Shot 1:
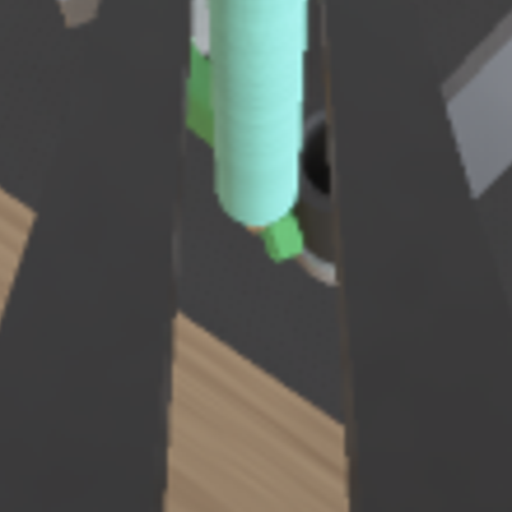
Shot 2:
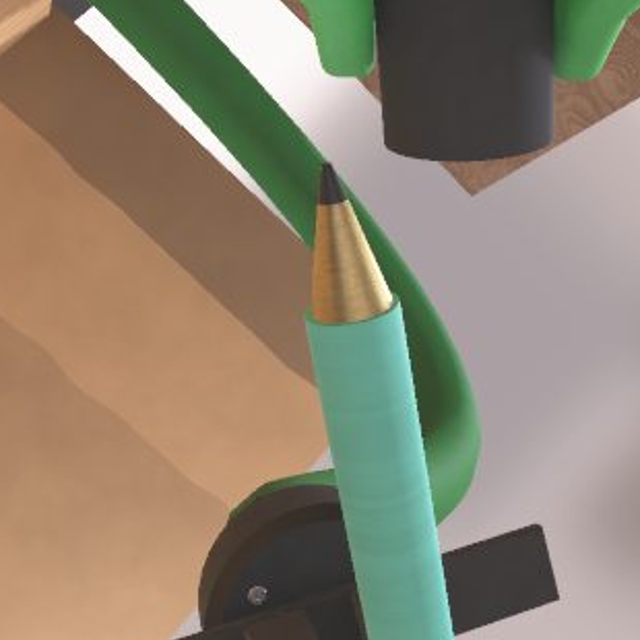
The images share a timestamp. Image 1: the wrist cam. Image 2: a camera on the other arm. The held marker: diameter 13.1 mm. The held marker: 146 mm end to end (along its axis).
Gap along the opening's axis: 0.0045 m

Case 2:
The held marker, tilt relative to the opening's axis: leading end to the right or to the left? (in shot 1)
Left

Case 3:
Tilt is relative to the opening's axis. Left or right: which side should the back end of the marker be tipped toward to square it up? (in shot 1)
Left
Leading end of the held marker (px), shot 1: [256, 231]
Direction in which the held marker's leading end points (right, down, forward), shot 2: [-0.13, -0.91, -0.39]
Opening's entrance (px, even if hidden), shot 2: [469, 138]

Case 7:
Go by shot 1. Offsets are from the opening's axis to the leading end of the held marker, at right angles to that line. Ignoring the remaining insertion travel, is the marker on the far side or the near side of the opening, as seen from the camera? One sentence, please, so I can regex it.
It is on the near side.

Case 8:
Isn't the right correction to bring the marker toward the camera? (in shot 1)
No

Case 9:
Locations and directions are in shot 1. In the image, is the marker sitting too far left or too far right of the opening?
Left

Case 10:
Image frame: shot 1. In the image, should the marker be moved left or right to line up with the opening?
Right
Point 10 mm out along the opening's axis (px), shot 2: [471, 219]
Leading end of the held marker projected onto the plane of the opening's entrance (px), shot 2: [322, 128]
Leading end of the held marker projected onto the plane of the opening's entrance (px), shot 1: [258, 239]
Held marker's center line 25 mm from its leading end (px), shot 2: [358, 343]
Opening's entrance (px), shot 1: [338, 153]
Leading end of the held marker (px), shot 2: [325, 163]
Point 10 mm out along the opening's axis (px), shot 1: [336, 132]

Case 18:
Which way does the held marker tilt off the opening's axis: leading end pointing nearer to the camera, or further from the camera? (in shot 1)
Nearer

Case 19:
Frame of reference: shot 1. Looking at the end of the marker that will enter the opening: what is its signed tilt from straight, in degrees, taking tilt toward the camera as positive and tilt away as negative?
3°

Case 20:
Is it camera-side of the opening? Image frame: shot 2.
No.

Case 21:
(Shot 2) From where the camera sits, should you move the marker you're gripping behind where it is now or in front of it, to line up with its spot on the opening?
In front

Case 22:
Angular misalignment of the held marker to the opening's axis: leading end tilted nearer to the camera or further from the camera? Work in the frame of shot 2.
Further

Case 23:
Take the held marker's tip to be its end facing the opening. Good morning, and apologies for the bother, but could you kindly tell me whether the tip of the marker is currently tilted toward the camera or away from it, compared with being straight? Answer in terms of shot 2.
Away
